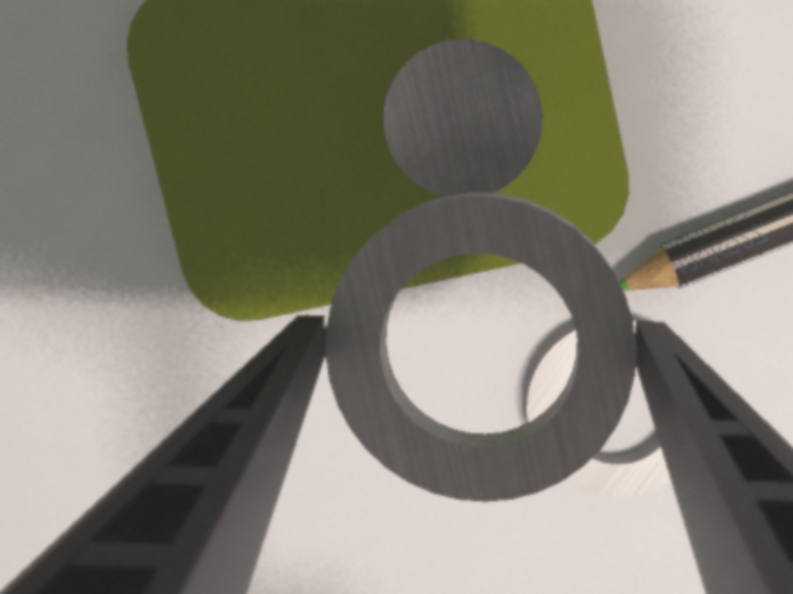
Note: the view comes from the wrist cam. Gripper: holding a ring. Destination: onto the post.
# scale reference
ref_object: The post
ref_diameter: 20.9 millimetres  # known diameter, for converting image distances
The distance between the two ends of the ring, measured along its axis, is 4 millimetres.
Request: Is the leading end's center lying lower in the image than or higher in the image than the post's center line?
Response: lower
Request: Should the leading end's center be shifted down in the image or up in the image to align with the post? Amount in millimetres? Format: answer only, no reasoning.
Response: 24.9 mm up
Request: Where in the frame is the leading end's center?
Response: (480, 341)
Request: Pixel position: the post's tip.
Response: (462, 119)
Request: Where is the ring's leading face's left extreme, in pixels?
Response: (334, 337)
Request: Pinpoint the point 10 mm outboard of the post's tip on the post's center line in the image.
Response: (461, 120)
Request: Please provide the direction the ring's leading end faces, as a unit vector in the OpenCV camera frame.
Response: [0.10, -0.09, 0.99]
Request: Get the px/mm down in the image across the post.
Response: 7.7
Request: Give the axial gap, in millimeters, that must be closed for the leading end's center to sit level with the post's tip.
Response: Hard to tell from nearly end-on: about 10 to 23 mm. A look from the side would settle it.
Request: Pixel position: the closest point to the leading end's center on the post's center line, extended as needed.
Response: (459, 121)
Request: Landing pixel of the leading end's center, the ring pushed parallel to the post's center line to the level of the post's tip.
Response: (480, 306)
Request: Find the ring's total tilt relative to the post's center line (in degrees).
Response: 3
